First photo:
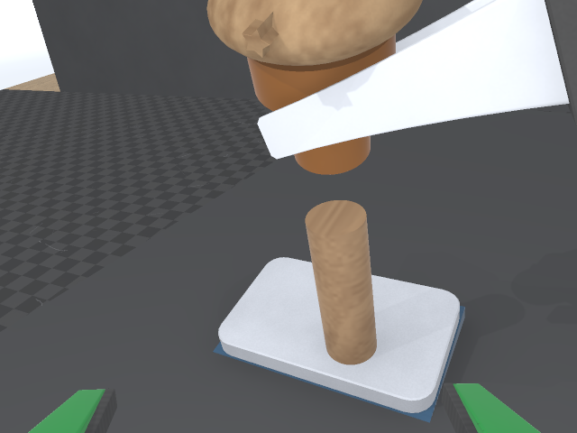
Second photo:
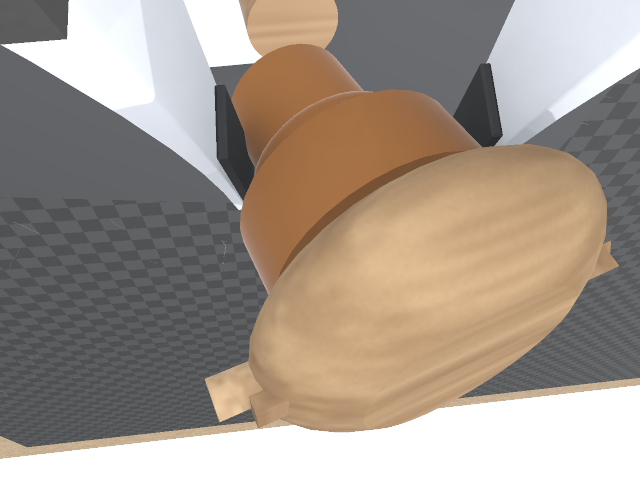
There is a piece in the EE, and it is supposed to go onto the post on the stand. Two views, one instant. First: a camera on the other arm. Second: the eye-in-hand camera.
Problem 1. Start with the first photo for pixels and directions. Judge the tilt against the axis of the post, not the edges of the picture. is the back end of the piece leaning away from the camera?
no
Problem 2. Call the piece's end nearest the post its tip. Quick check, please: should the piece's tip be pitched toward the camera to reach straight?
Yes
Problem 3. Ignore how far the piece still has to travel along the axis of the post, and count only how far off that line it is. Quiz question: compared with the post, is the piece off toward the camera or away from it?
Away from it
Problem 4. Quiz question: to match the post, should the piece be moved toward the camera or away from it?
Toward it
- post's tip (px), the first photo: x=335, y=217
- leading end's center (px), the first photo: x=332, y=149
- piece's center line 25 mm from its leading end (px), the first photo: x=324, y=86
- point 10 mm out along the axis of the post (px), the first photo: x=332, y=193
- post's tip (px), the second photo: x=293, y=25
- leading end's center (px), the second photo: x=289, y=101
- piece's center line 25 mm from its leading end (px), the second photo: x=342, y=178
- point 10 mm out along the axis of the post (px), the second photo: x=302, y=51
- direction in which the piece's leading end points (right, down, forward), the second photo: [-0.43, -0.72, 0.54]
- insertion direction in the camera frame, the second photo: [-0.24, -0.82, 0.52]
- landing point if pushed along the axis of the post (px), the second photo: x=267, y=31
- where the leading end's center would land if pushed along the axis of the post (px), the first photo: x=338, y=207
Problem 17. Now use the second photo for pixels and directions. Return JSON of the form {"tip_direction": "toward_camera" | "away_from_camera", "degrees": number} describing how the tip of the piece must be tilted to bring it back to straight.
{"tip_direction": "toward_camera", "degrees": 2.1}
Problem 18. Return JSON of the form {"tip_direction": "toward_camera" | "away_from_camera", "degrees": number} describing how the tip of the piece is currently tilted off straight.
{"tip_direction": "away_from_camera", "degrees": 2.1}
